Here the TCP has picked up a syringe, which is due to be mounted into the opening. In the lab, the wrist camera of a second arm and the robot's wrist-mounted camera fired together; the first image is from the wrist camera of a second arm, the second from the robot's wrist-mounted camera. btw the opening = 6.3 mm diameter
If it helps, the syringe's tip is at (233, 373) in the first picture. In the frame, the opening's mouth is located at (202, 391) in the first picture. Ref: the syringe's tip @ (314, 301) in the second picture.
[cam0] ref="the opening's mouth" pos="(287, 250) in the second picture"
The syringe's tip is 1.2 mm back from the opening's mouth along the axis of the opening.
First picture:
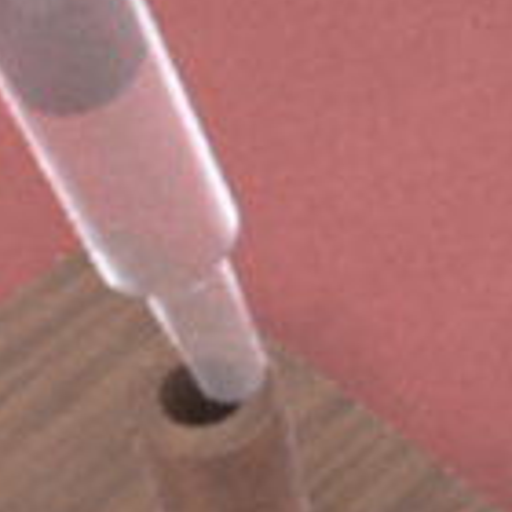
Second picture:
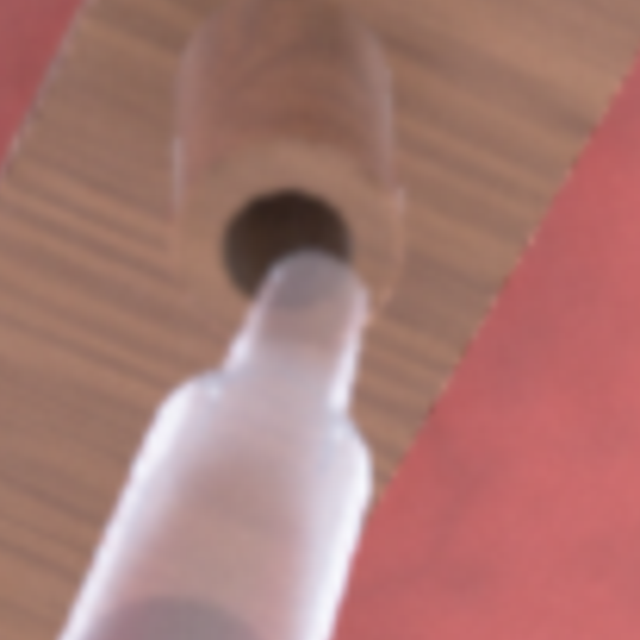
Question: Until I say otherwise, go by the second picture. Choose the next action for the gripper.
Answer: Swing the syringe's back end 9° right and 3° away from the camera, pivoting on its tip. Shift the syringe 1.2 mm left and 2.1 mm towards the camera. Then slide it straight in.
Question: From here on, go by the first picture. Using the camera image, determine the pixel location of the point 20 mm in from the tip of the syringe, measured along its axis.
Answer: (151, 208)
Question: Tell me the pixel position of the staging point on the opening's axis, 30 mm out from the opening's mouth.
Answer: (119, 77)
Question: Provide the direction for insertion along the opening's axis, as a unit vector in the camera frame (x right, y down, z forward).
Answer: [0.10, 0.62, 0.78]
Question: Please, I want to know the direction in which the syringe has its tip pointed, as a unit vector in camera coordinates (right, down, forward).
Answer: [0.19, 0.50, 0.85]
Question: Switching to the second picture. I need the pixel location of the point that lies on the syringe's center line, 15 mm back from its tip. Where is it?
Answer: (263, 447)
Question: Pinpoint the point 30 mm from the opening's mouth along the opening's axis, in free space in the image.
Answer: (296, 601)
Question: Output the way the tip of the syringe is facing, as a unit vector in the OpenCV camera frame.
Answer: [0.18, -0.37, 0.91]
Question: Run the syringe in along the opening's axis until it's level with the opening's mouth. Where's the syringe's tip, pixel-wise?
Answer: (314, 289)
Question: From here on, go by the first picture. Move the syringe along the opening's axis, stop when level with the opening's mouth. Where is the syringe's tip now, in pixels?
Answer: (235, 384)
